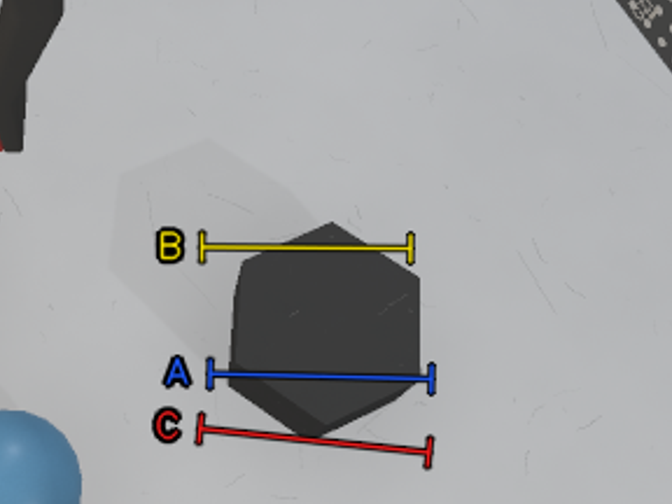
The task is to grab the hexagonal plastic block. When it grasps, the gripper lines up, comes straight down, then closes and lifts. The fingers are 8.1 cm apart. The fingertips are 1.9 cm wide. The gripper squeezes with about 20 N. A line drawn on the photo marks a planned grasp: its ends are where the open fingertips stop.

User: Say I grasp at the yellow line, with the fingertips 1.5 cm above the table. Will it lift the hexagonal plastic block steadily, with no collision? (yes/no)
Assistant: no
